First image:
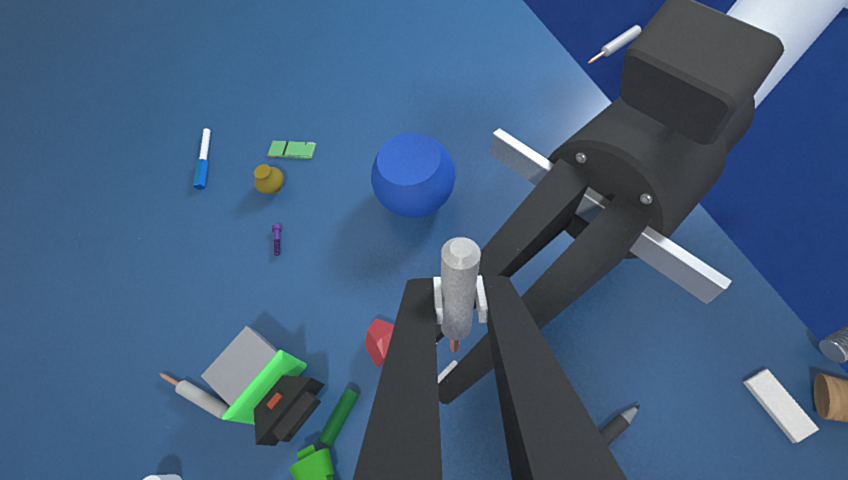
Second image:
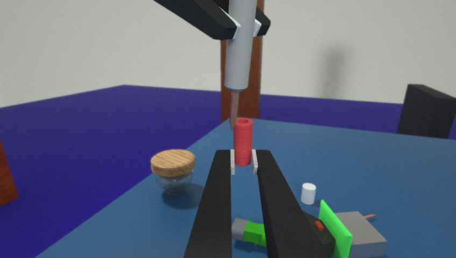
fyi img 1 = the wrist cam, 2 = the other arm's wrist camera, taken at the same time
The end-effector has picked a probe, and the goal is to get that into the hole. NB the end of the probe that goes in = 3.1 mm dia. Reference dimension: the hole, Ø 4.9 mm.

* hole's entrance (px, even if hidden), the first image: [413, 371]
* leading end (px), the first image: [454, 352]
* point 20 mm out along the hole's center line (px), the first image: [411, 354]
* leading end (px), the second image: [232, 131]
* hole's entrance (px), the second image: [243, 121]
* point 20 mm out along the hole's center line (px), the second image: [243, 81]
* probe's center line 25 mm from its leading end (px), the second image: [236, 75]
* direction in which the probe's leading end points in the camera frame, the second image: [-0.06, 0.87, 0.49]
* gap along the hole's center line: 1.5 mm
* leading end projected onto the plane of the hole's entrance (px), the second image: [232, 134]
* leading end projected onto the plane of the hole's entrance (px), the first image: [453, 354]
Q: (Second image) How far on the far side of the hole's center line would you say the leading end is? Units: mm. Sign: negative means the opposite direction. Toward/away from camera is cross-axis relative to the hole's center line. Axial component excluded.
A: -14.3
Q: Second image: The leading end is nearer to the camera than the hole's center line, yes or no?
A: yes
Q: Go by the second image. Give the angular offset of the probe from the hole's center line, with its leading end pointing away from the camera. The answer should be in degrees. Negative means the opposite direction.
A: 4
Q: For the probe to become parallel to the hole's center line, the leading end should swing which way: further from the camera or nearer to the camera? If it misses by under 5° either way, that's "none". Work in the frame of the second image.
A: none
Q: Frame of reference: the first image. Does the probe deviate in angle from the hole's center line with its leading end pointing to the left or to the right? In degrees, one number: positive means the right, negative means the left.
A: 0
